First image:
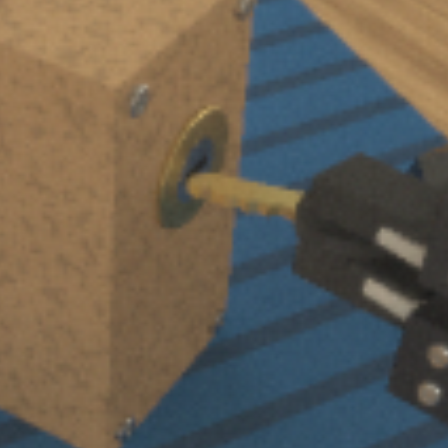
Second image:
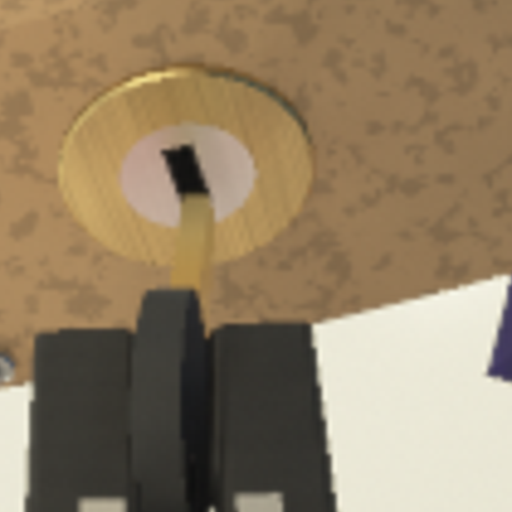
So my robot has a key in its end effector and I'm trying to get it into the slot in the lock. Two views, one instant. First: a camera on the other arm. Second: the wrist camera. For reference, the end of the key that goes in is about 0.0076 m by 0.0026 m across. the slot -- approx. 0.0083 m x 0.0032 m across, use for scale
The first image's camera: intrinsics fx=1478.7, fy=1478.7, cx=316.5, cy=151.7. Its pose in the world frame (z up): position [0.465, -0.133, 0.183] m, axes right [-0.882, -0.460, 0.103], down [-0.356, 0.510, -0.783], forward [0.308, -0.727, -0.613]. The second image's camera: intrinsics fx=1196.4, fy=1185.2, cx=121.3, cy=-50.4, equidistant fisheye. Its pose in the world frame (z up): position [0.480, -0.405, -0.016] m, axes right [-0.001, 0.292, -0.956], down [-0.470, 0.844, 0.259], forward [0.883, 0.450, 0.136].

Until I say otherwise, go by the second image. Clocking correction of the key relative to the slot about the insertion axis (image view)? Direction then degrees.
CCW 9 deg
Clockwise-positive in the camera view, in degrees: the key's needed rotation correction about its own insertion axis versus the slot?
-9°
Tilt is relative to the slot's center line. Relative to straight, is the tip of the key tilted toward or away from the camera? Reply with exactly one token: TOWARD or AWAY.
AWAY
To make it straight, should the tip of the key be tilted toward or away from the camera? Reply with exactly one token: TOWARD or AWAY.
TOWARD
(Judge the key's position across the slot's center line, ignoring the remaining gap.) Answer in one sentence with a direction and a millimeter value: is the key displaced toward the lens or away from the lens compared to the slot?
It is displaced 4 mm away from the lens.
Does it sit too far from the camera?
Yes.
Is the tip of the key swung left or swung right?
It's swung right.
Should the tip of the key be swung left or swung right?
It should be swung left.
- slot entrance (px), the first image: [195, 169]
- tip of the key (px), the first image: [189, 183]
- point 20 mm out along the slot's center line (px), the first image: [285, 207]
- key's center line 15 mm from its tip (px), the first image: [263, 200]
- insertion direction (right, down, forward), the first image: [-0.88, -0.36, 0.31]
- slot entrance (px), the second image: [187, 177]
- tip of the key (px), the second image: [201, 212]
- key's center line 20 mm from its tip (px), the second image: [187, 330]
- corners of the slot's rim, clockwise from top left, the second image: [161, 150], [192, 142], [213, 203], [183, 210]
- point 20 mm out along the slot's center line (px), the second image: [197, 318]
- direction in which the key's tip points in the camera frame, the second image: [0.12, -0.33, 0.94]
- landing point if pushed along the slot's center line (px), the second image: [200, 205]
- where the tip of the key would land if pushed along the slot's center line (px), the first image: [184, 181]
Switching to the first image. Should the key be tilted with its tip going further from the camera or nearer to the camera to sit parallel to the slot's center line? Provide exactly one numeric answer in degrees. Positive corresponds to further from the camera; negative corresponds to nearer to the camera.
5
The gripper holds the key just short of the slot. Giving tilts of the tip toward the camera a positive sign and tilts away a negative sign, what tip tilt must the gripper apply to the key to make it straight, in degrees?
-5°
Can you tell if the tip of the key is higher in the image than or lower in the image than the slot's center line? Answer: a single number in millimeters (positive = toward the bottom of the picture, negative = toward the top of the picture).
3
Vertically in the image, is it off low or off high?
Low
